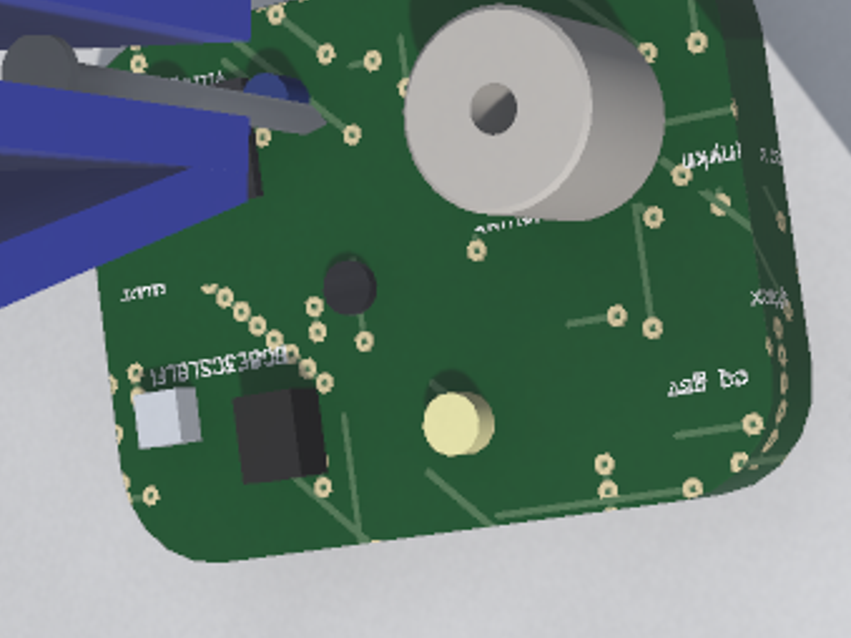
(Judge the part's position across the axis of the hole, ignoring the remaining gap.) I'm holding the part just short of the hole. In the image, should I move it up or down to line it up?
up
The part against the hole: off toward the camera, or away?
away
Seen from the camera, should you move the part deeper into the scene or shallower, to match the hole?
Shallower
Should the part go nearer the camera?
Yes
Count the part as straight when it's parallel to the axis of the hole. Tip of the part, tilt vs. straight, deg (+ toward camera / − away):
-3.1°
